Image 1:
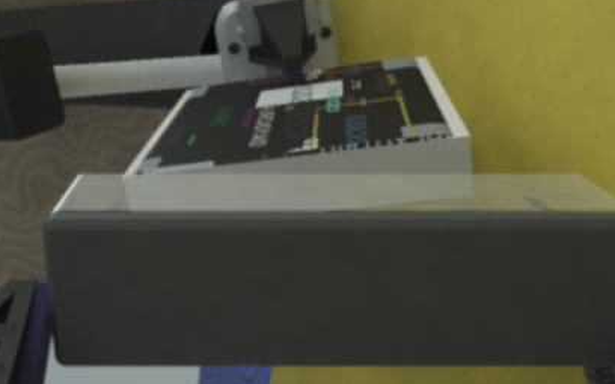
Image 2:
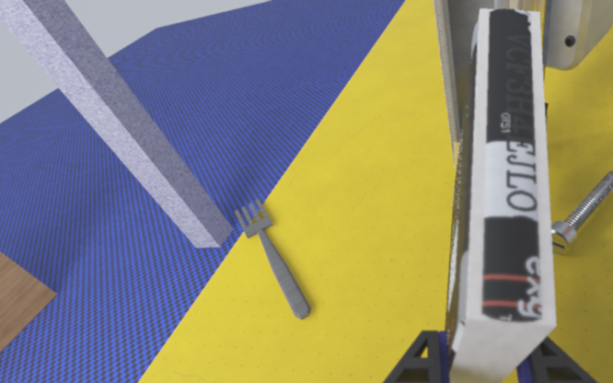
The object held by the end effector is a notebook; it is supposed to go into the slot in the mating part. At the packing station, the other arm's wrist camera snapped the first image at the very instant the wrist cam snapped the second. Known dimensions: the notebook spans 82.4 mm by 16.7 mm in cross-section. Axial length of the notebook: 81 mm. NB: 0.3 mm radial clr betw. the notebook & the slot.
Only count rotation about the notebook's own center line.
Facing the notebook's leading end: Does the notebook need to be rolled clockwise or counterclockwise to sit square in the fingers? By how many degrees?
Counterclockwise, 0.5 deg
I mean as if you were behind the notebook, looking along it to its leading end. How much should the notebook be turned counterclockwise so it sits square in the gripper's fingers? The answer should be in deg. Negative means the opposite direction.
-0.5
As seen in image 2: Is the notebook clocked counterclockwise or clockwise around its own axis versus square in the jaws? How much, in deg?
Counterclockwise, 0.5 deg
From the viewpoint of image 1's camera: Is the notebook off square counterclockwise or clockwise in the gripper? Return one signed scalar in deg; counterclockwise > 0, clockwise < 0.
-0.5
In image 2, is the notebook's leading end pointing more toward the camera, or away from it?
Away
